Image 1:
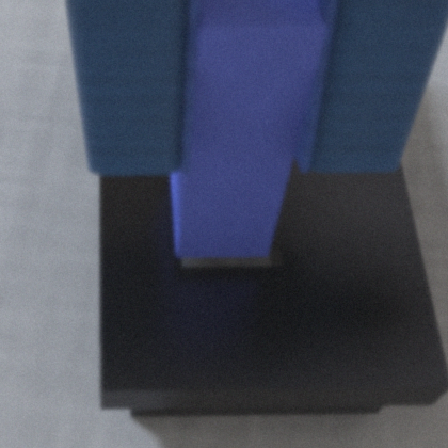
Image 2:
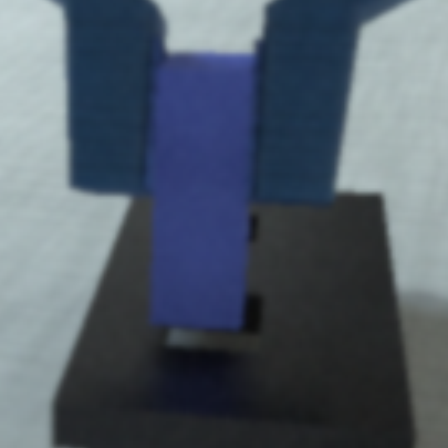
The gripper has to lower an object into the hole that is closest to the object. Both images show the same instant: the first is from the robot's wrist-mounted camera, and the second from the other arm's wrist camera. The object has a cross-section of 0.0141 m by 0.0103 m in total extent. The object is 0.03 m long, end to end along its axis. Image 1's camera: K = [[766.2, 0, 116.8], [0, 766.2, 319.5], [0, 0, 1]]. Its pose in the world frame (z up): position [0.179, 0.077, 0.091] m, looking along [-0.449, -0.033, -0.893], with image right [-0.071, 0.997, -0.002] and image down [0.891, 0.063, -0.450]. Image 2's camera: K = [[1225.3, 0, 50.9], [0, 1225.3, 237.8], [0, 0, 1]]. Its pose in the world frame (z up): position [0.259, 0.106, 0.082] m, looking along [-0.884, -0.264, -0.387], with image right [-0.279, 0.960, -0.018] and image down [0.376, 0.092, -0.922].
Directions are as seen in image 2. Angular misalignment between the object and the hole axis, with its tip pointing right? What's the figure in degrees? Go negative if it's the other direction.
0

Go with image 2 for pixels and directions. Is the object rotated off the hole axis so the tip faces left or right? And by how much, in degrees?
0 degrees

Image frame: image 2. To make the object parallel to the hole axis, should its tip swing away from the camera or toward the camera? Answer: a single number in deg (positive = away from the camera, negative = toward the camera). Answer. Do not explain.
6

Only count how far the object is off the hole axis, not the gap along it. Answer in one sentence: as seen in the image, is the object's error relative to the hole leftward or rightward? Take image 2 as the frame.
Its error is leftward.

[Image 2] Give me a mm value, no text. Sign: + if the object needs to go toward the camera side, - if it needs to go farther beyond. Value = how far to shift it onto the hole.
-1

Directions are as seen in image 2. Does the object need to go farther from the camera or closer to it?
Farther from the camera, by 1 mm.

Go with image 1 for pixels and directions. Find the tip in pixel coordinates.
(216,211)

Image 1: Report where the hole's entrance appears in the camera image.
(227,211)

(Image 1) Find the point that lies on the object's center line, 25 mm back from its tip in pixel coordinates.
(245,29)

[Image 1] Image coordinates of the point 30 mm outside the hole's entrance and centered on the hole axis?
(271,11)

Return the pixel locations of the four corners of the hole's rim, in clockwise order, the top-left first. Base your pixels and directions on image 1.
(176,160), (269,159), (282,265), (182,266)

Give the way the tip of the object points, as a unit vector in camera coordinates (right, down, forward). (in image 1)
[0.00, 0.55, 0.84]

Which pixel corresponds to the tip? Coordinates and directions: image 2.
(199,308)

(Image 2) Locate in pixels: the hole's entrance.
(213,318)

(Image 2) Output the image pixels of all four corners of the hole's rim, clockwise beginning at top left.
(172,288), (264,294), (258,351), (157,344)

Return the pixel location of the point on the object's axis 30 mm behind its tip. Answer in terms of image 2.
(209,61)

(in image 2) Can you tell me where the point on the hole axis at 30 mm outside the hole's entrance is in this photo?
(221,80)

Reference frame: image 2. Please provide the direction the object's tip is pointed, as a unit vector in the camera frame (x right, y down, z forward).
[-0.01, 0.96, 0.28]

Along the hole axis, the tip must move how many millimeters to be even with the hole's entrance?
2 mm

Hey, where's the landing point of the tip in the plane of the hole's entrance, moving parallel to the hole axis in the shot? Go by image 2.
(198,322)

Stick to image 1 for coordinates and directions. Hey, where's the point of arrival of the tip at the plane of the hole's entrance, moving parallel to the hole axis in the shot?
(214,220)

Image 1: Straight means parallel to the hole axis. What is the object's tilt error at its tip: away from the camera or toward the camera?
The tip is off by 6° toward the camera.
